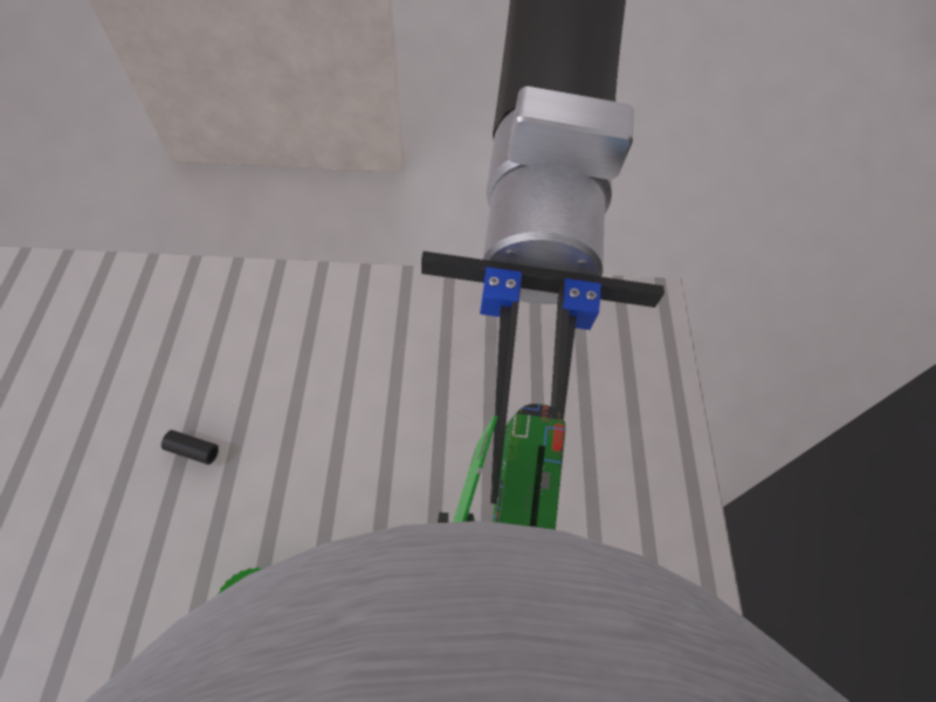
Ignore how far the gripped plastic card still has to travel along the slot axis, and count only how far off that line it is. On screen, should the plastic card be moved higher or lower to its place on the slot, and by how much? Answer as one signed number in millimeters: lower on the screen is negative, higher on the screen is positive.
-1.9 mm
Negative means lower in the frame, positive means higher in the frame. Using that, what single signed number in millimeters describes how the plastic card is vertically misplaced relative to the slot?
+1.9 mm
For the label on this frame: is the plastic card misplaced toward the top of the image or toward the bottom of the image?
Top
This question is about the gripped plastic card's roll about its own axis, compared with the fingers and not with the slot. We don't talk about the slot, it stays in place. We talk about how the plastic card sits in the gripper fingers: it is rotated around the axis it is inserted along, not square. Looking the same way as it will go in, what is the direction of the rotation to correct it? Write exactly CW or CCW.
CCW
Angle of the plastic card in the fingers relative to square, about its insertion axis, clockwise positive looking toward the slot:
+15°
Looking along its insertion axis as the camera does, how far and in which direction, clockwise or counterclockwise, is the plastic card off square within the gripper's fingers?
It's 15° clockwise off square in the fingers.
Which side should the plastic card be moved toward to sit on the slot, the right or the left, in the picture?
right
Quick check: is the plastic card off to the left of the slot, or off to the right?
It's off to the left.
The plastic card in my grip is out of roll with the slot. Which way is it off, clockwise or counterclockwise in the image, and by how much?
Clockwise, by 9°.
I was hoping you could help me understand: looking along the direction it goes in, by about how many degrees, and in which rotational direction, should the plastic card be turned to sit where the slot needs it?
9° counterclockwise
